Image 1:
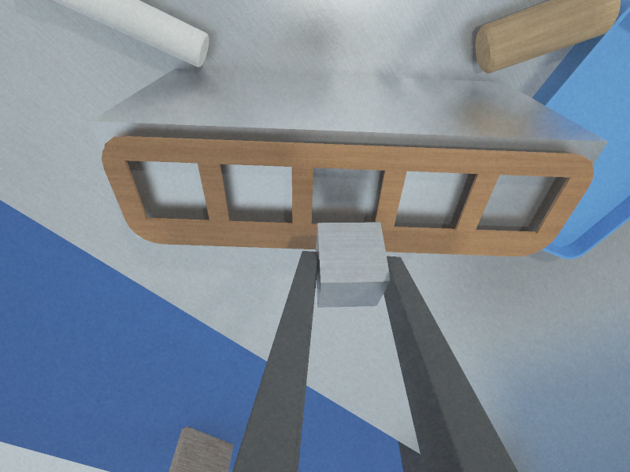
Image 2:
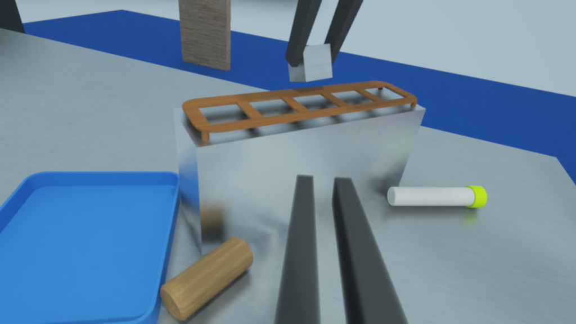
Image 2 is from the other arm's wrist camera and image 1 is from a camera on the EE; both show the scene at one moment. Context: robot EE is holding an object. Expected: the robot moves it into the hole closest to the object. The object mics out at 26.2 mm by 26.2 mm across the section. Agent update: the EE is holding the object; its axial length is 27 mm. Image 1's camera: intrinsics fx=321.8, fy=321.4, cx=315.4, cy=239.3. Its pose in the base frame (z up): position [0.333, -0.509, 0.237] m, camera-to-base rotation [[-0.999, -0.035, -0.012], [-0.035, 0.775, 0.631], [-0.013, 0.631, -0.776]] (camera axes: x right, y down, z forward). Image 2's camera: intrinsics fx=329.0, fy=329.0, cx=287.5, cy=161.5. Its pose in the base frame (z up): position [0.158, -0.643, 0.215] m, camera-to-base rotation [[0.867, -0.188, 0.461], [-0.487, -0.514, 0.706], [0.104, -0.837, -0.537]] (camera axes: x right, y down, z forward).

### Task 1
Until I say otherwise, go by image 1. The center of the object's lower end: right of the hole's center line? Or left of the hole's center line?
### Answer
left

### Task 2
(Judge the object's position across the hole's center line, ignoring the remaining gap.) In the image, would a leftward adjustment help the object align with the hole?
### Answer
No

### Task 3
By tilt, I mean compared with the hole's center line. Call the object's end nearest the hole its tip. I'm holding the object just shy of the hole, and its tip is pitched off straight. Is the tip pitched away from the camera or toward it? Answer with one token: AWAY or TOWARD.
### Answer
TOWARD

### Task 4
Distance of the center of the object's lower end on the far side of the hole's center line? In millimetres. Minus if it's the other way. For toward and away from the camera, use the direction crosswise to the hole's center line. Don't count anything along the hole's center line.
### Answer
11.0

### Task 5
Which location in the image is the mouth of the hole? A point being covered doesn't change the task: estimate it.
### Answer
(346, 199)

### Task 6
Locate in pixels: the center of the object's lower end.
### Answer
(345, 239)

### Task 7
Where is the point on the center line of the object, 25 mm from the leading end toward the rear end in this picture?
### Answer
(350, 291)

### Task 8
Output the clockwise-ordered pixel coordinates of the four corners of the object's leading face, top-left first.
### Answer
(317, 222), (380, 222), (369, 252), (315, 253)

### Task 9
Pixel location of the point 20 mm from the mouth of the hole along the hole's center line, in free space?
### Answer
(348, 225)

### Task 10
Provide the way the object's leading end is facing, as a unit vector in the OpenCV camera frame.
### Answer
[-0.04, -0.85, 0.52]

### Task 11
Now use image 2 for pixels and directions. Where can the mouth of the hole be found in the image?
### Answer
(315, 101)

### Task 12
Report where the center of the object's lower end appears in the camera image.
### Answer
(310, 79)

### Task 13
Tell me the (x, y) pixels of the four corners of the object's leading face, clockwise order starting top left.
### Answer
(289, 81), (315, 77), (332, 77), (306, 81)

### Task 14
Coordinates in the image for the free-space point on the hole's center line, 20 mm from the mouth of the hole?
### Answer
(318, 78)

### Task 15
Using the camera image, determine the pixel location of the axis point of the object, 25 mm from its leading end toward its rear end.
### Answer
(307, 48)

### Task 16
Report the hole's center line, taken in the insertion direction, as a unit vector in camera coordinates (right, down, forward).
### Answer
[-0.10, 0.84, 0.54]

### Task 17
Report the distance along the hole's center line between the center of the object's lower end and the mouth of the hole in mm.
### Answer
15.0 mm

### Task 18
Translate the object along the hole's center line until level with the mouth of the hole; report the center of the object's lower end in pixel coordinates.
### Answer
(308, 96)

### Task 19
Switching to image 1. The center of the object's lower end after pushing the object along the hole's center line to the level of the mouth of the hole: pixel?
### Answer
(343, 219)

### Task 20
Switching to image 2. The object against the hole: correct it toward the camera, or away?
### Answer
toward the camera

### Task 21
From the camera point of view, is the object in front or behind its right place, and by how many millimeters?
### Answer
Behind, 9.1 mm

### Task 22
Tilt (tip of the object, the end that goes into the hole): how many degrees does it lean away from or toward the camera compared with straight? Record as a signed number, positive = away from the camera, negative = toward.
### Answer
-14°
